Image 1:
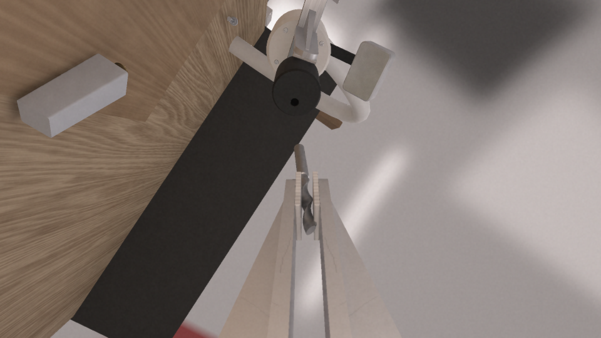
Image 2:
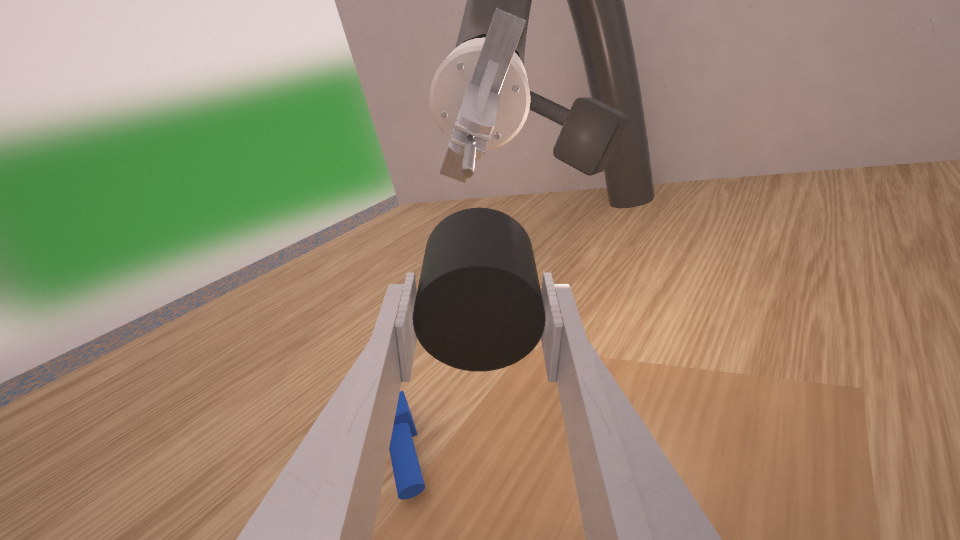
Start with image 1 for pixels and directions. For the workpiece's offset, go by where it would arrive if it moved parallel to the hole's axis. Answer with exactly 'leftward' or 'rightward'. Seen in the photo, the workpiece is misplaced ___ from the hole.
rightward

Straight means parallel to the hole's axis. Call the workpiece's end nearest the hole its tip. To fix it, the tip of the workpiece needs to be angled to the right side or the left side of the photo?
It needs to be angled to the right side.

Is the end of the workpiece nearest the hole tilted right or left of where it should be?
left
